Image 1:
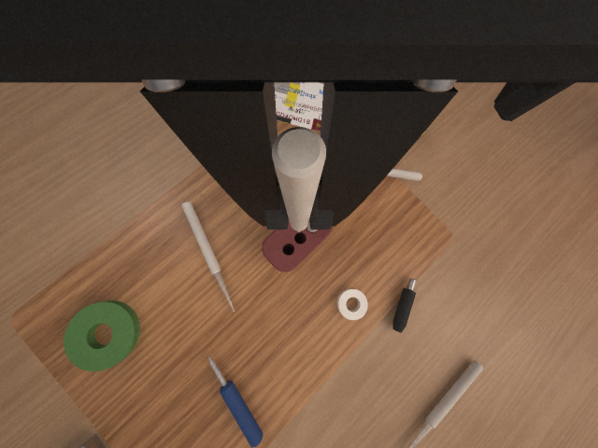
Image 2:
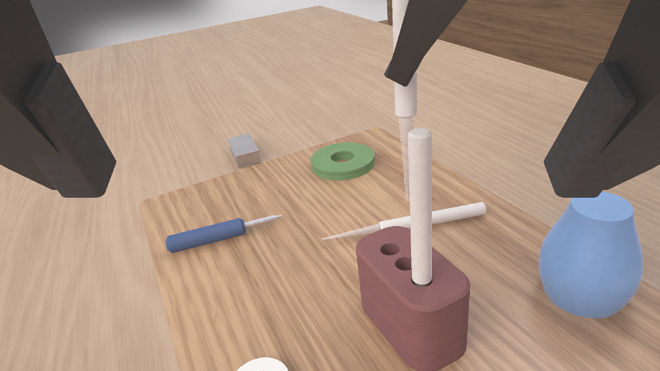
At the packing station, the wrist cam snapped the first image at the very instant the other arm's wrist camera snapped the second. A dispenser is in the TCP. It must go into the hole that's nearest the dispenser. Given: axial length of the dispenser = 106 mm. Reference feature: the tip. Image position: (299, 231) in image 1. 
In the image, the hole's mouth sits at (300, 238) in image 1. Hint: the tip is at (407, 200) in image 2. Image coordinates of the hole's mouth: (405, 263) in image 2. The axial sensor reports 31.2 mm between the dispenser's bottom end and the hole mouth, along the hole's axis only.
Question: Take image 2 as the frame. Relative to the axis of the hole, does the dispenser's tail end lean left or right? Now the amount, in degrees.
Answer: Right, 1 degree
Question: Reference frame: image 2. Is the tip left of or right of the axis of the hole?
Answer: Right
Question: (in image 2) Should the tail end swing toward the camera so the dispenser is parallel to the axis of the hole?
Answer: Yes
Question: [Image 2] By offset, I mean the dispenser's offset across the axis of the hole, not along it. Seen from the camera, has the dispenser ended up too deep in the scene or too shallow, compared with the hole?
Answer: Too deep
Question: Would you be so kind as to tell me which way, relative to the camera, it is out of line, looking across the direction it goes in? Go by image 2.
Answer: Away from the camera
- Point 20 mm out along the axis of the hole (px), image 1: (303, 235)
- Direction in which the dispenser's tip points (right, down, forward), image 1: [0.00, 0.15, 0.99]
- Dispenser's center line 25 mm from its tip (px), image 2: (406, 144)
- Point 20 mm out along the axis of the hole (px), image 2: (403, 227)
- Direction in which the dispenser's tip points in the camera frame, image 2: [0.09, 0.90, 0.44]
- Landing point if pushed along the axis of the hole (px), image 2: (409, 258)
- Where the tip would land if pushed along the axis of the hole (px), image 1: (295, 236)
